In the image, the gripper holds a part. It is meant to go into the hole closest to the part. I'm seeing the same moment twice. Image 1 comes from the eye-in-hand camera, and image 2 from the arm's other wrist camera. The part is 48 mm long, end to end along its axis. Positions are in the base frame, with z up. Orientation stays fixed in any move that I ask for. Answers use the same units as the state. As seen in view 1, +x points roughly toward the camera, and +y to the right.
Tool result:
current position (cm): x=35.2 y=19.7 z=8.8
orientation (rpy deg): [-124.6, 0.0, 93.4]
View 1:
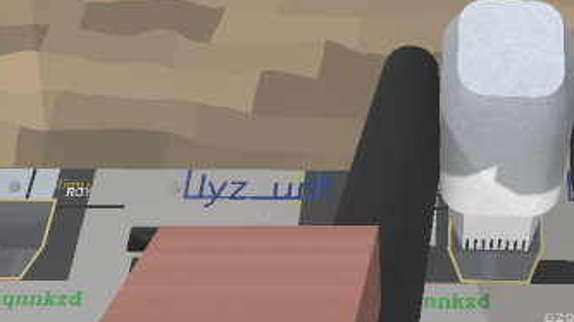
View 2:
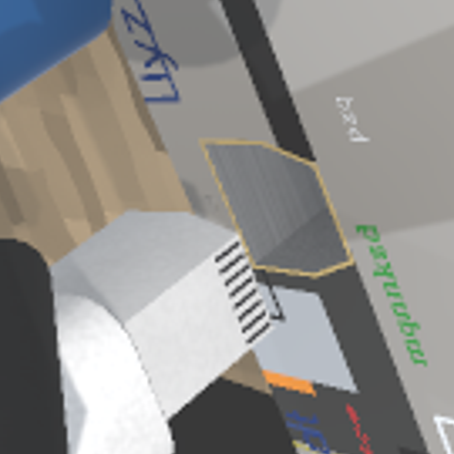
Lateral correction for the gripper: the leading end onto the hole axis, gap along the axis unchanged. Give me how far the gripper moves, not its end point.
x=-0.1 y=0.0 z=0.0

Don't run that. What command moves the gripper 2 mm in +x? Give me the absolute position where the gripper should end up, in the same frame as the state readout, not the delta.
x=35.4 y=19.7 z=8.8
